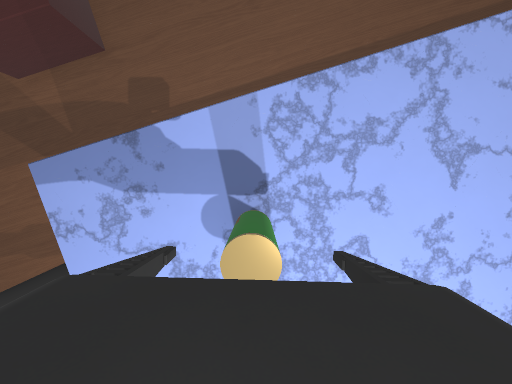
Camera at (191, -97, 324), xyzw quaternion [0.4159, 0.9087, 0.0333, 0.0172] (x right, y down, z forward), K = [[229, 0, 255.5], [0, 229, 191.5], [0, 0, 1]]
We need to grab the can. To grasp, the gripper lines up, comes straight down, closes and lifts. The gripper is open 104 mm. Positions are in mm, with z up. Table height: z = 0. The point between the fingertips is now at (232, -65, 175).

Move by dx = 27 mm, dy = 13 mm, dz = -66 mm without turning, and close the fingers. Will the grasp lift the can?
Yes.

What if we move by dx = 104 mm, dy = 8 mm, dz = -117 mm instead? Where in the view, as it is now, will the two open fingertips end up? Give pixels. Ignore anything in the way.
(160, 287) and (247, 290)

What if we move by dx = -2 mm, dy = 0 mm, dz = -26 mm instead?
(189, 238) and (323, 242)
